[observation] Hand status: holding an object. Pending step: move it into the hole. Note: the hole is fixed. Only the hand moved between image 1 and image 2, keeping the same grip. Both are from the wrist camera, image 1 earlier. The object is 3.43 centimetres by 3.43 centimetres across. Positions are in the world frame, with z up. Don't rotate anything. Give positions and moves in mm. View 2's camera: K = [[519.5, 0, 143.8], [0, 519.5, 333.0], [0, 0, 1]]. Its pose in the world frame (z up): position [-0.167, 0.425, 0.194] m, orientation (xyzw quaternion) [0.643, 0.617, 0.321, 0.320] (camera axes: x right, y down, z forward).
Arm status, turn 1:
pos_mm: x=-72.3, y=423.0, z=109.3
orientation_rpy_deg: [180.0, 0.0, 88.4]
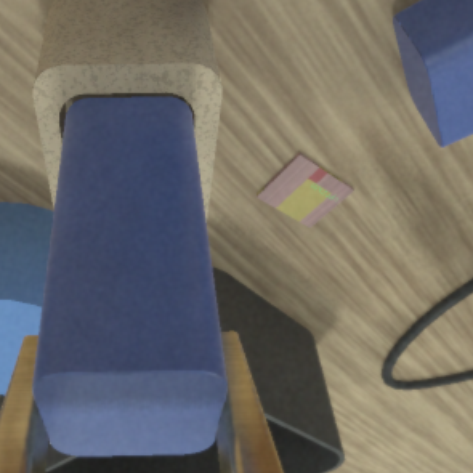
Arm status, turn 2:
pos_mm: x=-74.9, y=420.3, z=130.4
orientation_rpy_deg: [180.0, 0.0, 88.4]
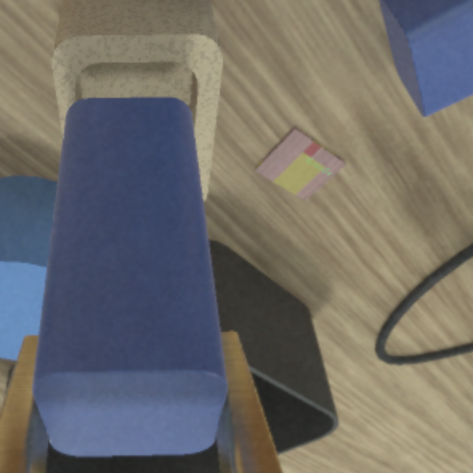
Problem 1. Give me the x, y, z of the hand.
x=-74.9, y=420.3, z=130.4

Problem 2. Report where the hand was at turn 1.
x=-72.3, y=423.0, z=109.3
